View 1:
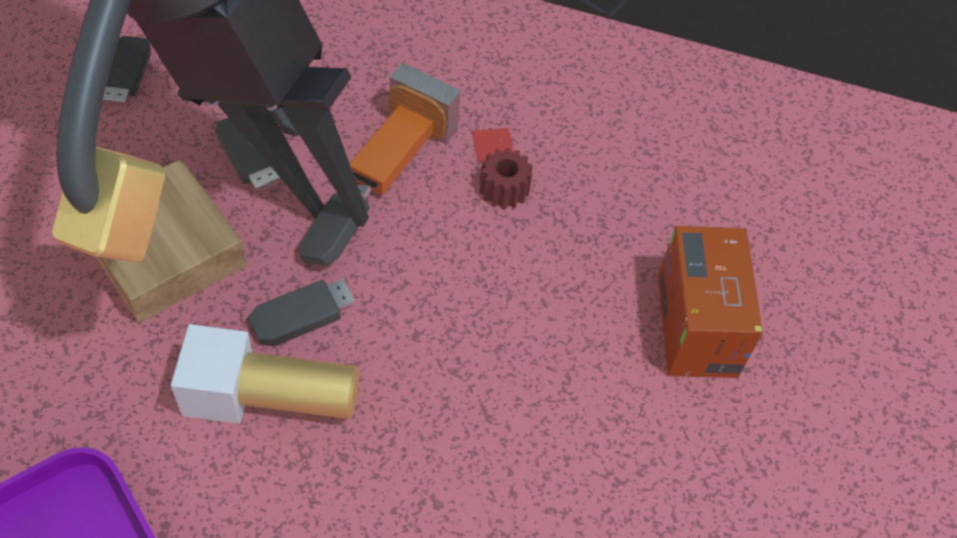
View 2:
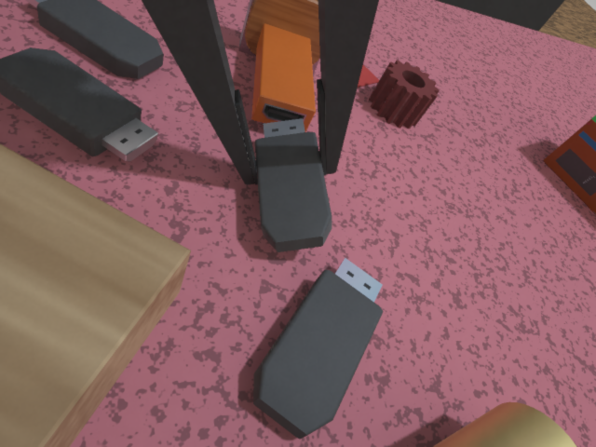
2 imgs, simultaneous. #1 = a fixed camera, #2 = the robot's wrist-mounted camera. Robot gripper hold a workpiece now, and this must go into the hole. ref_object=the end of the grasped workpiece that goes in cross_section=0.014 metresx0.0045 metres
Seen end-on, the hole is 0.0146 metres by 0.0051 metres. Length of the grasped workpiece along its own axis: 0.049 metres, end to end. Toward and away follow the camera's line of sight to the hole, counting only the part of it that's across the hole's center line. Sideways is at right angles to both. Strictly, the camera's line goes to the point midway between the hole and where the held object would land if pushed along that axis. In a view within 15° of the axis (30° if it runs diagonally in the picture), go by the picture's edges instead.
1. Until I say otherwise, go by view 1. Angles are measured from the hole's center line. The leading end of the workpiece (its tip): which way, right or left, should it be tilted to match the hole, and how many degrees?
Right, 5°

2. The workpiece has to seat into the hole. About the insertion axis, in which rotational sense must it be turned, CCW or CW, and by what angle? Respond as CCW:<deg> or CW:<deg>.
CW:24

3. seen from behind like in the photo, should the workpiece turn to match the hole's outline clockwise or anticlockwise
clockwise
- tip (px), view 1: [359, 187]
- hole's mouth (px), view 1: [365, 180]
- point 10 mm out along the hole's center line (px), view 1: [354, 194]
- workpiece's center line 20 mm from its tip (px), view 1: [341, 216]
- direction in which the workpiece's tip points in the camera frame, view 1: [0.41, -0.76, 0.51]
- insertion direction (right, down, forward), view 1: [0.50, -0.71, 0.49]
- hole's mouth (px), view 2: [283, 115]
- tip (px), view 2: [283, 125]
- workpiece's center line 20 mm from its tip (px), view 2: [289, 167]
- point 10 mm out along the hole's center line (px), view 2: [283, 134]
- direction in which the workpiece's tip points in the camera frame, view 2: [-0.12, -0.82, 0.57]
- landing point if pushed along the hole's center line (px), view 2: [283, 115]
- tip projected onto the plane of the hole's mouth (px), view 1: [365, 181]

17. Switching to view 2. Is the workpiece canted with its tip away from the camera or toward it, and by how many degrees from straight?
Tip toward the camera, 2°

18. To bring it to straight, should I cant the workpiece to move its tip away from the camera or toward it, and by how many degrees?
Tip away from the camera, 2°
